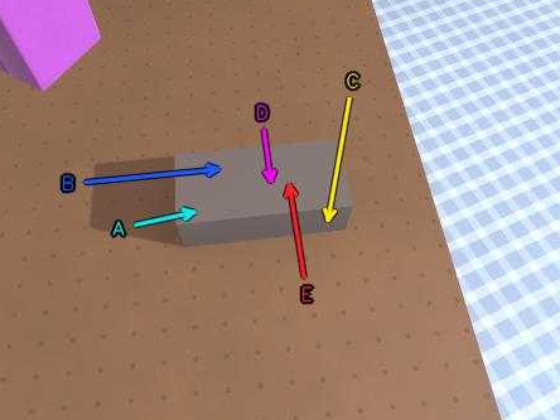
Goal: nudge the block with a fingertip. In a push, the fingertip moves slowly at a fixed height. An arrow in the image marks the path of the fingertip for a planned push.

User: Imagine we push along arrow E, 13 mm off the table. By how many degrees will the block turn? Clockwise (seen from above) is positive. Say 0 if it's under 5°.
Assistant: -40
